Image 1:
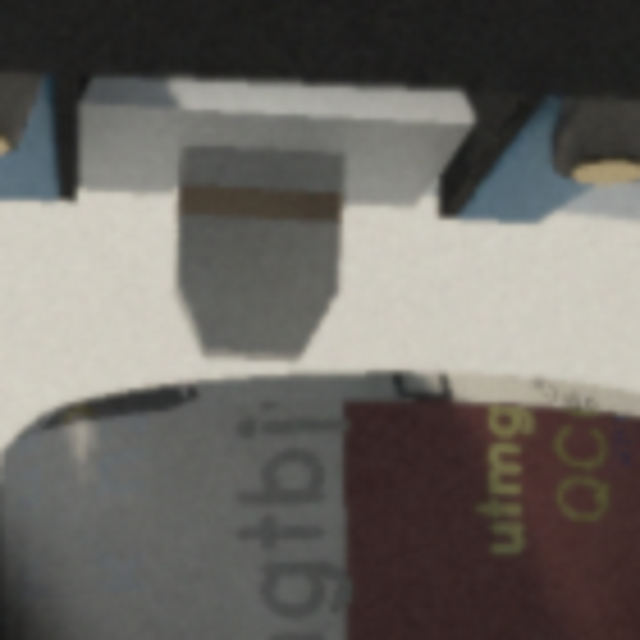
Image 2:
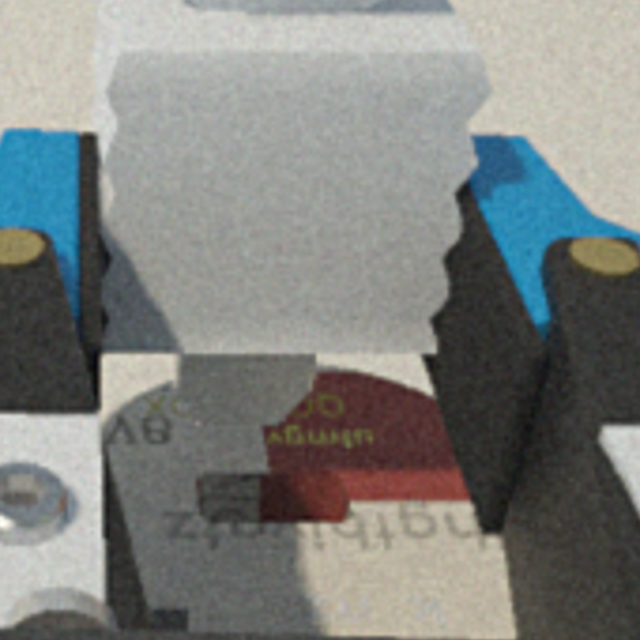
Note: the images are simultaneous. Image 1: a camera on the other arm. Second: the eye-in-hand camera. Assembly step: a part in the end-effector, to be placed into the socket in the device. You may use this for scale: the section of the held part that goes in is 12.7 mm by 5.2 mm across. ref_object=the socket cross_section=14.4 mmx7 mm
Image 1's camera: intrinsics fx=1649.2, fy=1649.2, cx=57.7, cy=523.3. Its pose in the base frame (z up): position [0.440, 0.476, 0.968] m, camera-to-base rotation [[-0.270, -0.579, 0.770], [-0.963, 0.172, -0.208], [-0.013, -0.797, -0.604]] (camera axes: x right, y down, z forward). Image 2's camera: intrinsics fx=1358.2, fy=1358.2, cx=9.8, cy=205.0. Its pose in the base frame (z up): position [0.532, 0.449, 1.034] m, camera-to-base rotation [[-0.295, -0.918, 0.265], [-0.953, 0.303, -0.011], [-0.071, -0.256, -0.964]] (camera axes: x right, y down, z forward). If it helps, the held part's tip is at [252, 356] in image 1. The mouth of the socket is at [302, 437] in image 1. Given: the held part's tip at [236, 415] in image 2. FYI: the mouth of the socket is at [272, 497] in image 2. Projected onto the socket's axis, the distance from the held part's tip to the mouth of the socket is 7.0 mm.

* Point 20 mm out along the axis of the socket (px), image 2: [284, 332]
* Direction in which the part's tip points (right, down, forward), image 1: [-0.05, 0.99, -0.10]
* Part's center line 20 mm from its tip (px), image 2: [254, 242]
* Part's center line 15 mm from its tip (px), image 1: [260, 168]

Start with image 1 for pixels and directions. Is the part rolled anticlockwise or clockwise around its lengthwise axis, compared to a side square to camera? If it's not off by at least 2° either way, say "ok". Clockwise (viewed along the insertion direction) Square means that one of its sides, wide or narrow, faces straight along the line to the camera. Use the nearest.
Anticlockwise
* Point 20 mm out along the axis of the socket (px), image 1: [301, 177]

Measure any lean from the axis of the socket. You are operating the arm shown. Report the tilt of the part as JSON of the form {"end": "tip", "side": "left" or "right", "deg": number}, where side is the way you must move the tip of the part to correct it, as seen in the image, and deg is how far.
{"end": "tip", "side": "right", "deg": 2}

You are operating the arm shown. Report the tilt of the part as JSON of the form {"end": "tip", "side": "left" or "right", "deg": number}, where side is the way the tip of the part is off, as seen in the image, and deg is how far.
{"end": "tip", "side": "left", "deg": 2}
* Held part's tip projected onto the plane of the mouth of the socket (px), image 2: [234, 468]
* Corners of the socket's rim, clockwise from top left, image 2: [195, 472], [342, 471], [354, 523], [200, 523]
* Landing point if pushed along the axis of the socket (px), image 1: [252, 445]

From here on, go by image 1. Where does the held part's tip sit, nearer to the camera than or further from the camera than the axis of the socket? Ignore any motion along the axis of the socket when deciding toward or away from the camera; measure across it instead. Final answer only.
Further

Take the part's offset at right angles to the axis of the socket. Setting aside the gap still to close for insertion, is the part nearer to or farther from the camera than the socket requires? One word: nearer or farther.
farther

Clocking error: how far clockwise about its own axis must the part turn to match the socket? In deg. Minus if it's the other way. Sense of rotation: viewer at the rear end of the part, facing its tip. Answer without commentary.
2
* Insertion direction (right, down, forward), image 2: [0.05, 0.85, 0.53]
